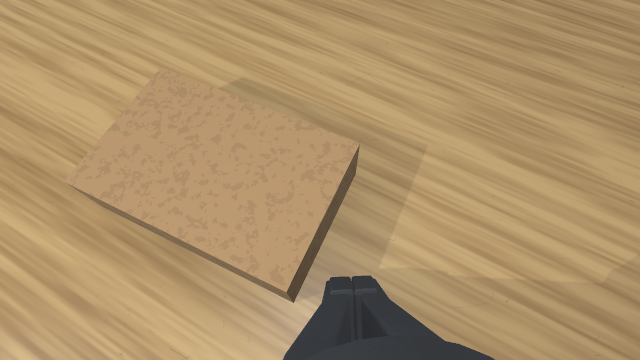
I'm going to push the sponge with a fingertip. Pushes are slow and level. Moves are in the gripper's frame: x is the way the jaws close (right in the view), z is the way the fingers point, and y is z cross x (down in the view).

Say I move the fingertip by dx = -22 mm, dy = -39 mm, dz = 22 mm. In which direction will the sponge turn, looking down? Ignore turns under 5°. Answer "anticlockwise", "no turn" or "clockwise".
anticlockwise
